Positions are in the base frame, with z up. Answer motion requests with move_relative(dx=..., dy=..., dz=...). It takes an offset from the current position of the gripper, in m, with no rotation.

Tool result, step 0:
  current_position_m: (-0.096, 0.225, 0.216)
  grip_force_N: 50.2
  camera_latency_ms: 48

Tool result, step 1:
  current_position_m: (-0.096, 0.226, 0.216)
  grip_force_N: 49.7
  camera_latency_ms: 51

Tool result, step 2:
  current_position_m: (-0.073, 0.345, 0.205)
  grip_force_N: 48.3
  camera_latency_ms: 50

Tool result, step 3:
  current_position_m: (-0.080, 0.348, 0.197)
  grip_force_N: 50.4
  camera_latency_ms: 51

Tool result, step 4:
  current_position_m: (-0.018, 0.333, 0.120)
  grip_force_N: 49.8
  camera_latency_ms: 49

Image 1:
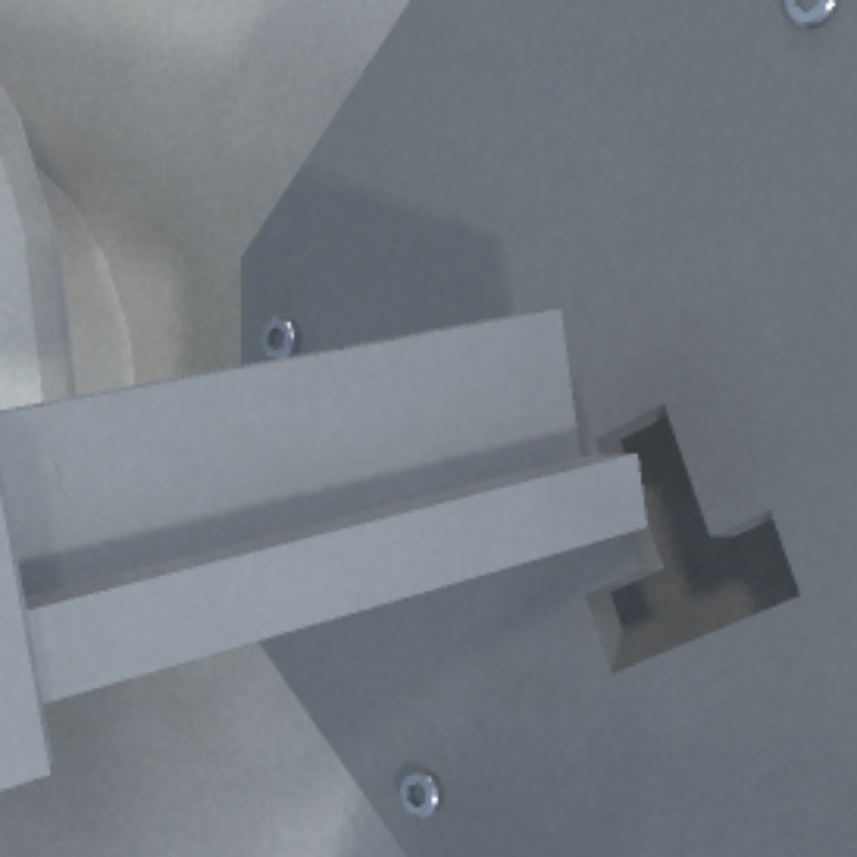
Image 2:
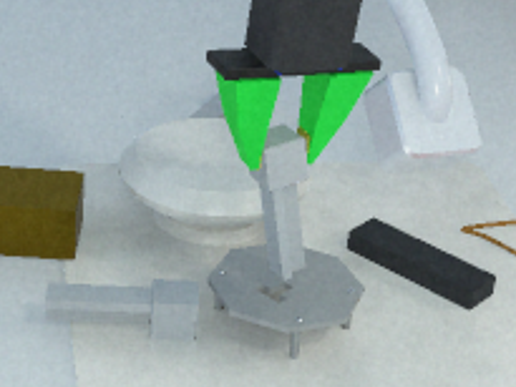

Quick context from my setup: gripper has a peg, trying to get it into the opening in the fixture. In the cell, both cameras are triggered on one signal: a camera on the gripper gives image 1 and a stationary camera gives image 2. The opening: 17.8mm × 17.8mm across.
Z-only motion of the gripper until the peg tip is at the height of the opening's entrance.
move_relative(dx=0.000, dy=0.000, dz=-0.009)
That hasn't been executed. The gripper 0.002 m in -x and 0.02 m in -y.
move_relative(dx=-0.002, dy=-0.020, dz=0.000)
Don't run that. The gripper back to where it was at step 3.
move_relative(dx=-0.062, dy=0.015, dz=0.077)
